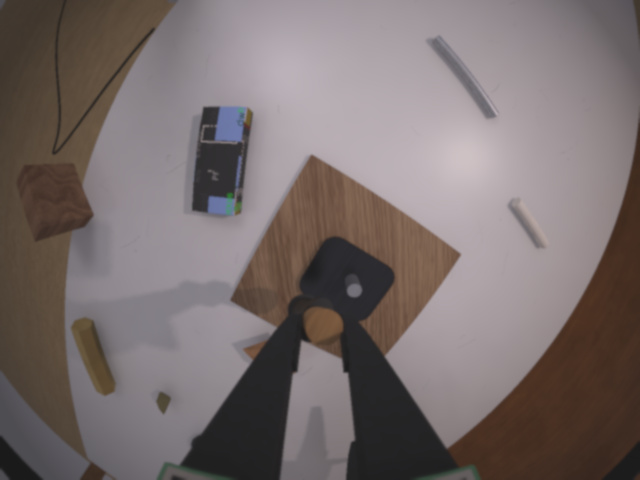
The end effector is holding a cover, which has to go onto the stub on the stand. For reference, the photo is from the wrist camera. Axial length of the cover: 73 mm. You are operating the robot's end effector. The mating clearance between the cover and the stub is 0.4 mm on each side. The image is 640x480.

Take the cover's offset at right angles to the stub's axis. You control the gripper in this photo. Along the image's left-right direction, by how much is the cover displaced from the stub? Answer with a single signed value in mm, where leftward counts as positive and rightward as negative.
+32.1 mm
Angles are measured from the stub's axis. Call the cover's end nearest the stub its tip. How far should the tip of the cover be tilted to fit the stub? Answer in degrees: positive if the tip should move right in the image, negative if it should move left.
+11°
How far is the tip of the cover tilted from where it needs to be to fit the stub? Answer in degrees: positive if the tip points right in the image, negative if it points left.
-11°
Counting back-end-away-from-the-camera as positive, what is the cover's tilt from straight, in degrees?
-23 degrees
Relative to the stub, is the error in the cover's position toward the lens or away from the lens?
Away from the lens
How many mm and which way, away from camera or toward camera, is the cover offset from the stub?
4.8 mm away from the camera.
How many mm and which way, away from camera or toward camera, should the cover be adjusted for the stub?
4.8 mm toward the camera.
